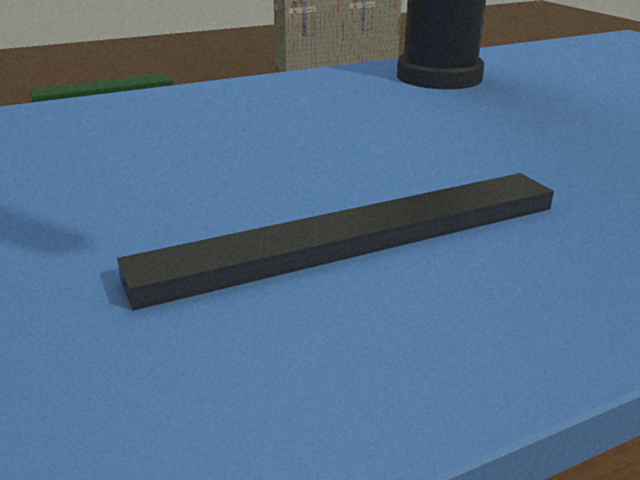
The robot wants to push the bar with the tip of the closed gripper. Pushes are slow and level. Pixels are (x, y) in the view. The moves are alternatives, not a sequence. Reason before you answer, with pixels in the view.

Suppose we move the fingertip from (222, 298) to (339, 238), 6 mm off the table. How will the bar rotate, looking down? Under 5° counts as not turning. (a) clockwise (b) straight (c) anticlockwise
Center of mass: (356, 231)
Looking along the push, its line passes 1 mm left of the center of mass.
The fingertip meets that side 70° from head-on, so it slides along it, and the force ends up left of the center of mass.
That turns it clockwise.
Answer: a

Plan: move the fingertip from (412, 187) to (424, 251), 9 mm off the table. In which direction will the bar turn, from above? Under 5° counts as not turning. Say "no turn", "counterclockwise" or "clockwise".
Center of mass: (356, 231)
Looking along the push, its line passes 36 mm left of the center of mass.
Pushing on the left turns it clockwise.
Answer: clockwise
